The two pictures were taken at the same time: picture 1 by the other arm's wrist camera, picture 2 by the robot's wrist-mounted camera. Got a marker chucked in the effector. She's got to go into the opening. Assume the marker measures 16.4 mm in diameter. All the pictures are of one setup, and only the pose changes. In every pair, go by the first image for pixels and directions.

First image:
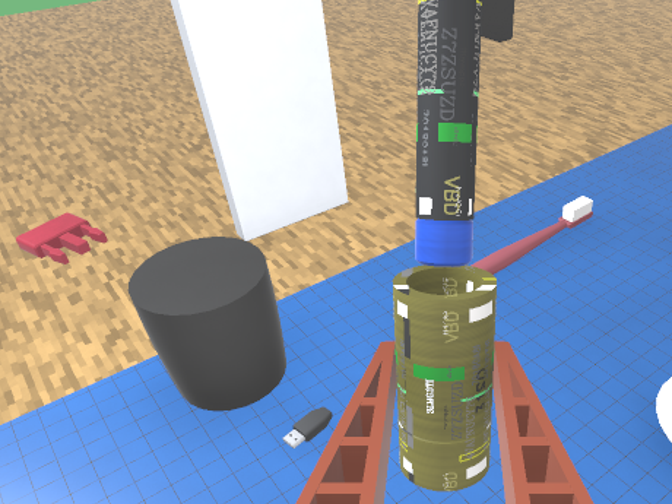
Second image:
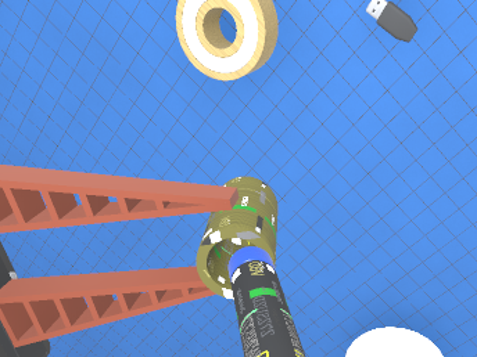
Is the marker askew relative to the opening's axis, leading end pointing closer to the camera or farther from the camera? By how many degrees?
10° closer
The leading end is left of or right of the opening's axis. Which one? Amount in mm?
0.4 mm left
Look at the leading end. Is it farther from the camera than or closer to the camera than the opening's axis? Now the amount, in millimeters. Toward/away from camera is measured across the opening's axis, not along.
5.7 mm farther
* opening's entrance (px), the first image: [444, 280]
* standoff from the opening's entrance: 3.3 mm

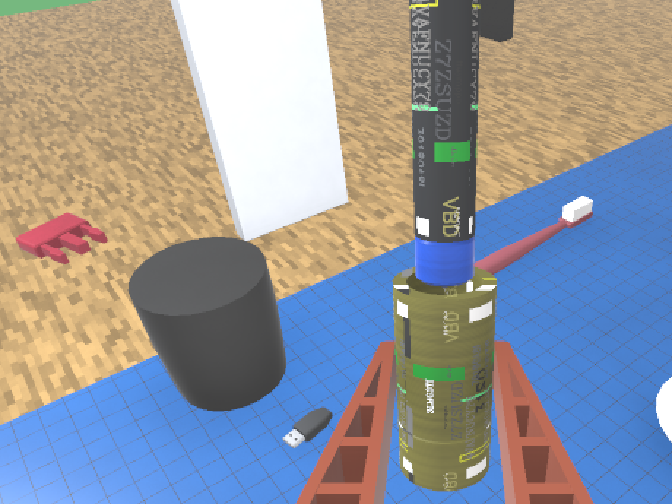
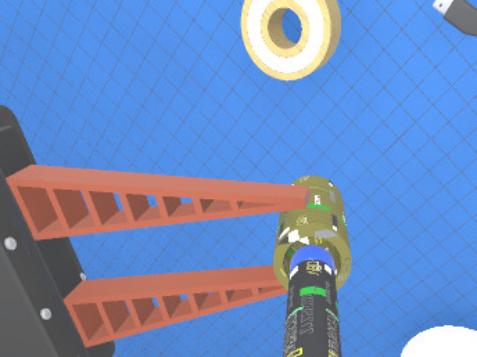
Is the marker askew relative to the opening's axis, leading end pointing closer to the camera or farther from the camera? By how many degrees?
0°
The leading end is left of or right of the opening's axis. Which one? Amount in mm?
0.0 mm
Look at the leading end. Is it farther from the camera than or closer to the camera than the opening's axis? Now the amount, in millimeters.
0.0 mm
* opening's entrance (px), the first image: [444, 280]
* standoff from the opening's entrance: 0.9 mm
